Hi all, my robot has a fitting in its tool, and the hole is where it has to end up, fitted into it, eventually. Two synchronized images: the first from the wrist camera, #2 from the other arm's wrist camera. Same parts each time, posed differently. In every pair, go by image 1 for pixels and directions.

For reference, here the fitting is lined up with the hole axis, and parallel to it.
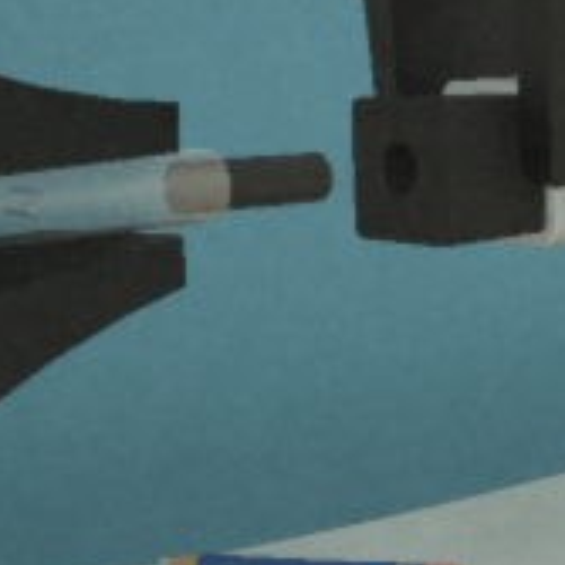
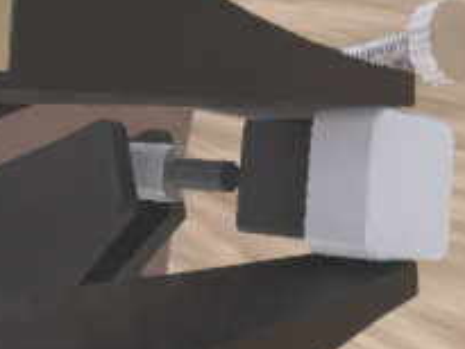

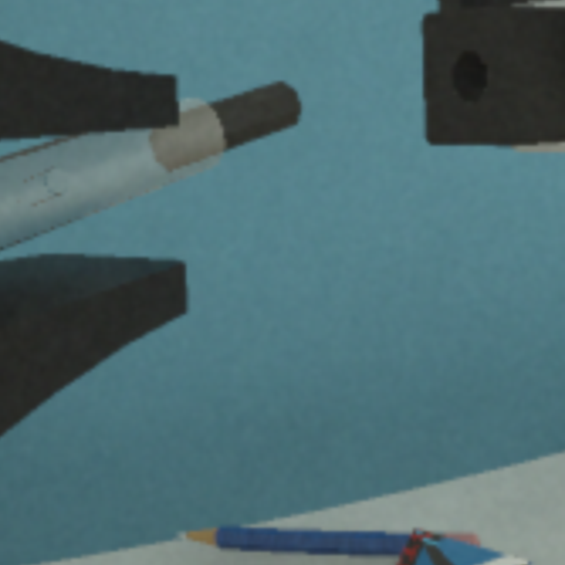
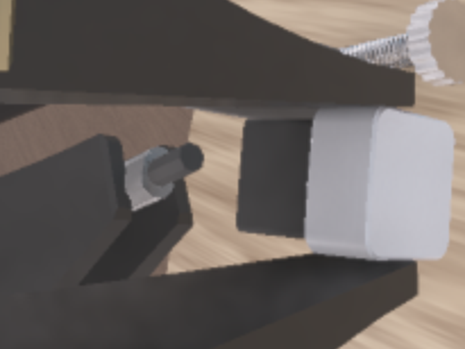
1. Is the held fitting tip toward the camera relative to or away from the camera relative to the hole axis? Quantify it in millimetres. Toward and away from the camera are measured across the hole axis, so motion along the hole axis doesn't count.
Away, 2.8 mm
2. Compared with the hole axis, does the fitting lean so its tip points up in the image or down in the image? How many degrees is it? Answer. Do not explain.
Up, 12°
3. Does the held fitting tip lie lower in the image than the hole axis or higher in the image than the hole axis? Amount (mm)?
Lower, 2.3 mm
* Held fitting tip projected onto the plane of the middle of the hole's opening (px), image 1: (451, 99)
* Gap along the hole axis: 22.4 mm
